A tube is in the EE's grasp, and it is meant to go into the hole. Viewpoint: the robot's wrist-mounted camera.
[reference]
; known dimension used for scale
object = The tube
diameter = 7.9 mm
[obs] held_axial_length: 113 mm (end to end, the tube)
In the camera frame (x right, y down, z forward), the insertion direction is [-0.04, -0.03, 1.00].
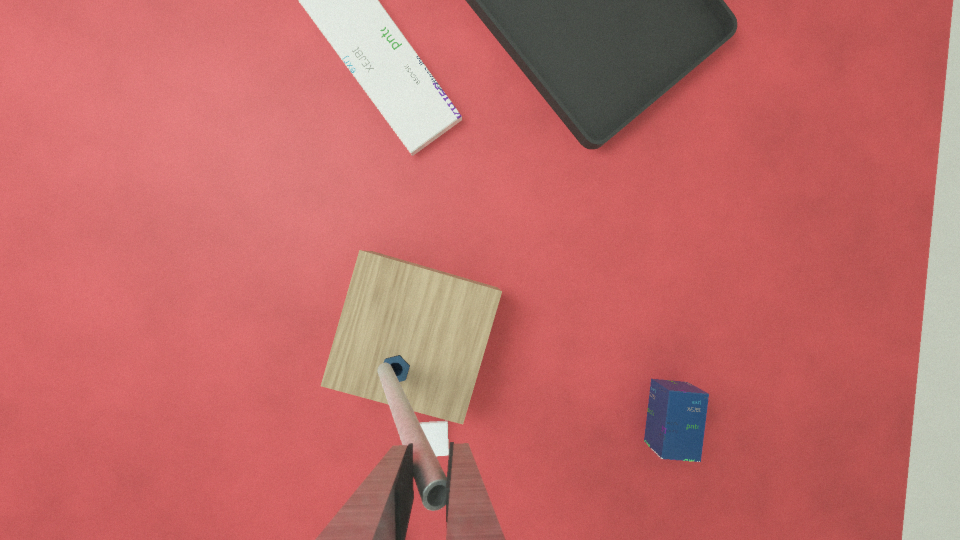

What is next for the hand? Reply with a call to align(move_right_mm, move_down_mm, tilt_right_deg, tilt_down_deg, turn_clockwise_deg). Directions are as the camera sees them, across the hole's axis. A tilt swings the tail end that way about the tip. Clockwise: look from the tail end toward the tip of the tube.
align(3.5, 3.7, -20, 1, 0)
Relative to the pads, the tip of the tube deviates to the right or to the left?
left
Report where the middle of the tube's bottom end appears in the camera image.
[384, 369]
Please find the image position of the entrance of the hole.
[395, 369]
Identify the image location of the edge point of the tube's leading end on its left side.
[377, 370]
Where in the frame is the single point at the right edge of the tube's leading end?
[391, 368]
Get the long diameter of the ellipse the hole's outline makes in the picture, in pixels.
14
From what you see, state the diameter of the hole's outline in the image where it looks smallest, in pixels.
14
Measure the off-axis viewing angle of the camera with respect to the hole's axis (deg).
20.9
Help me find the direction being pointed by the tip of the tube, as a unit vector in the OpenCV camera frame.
[-0.38, -0.01, 0.93]
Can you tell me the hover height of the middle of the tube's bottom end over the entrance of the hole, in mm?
11.1
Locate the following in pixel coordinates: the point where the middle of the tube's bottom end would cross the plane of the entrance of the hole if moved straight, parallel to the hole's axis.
[389, 363]
